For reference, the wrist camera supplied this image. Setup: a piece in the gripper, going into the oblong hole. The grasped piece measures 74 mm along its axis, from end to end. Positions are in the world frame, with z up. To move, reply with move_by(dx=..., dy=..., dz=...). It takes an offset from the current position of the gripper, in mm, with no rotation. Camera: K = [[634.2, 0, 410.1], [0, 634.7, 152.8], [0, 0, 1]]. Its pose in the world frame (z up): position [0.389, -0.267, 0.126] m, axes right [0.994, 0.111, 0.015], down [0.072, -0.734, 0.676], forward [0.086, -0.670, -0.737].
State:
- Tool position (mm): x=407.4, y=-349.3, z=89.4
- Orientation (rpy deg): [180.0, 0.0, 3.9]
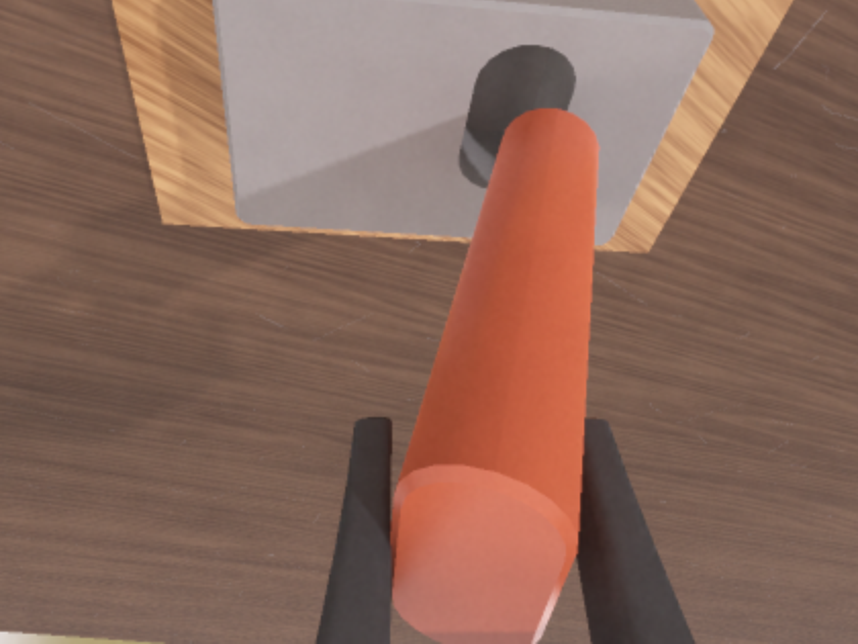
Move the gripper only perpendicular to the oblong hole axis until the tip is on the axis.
move_by(dx=-5.1, dy=5.6, dz=0.0)
